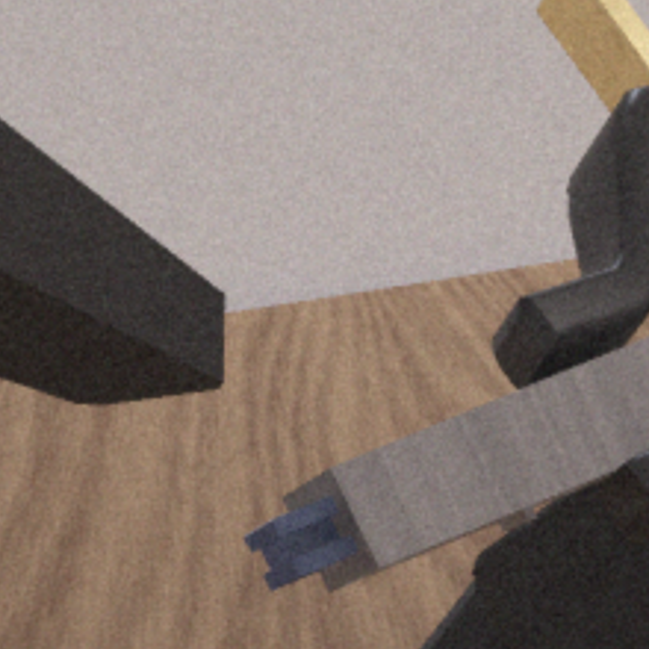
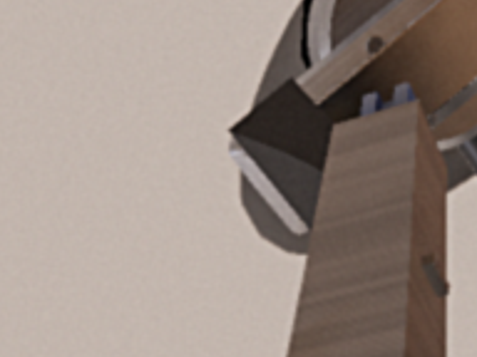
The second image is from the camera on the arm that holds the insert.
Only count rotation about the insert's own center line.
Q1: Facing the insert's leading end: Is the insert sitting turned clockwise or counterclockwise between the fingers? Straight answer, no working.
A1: clockwise
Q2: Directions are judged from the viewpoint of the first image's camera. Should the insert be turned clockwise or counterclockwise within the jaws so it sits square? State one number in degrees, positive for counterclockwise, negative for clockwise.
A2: 17
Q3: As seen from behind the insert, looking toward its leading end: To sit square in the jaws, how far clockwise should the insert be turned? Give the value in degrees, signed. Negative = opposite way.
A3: 17
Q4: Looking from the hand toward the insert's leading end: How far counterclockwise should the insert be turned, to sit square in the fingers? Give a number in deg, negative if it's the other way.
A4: -17
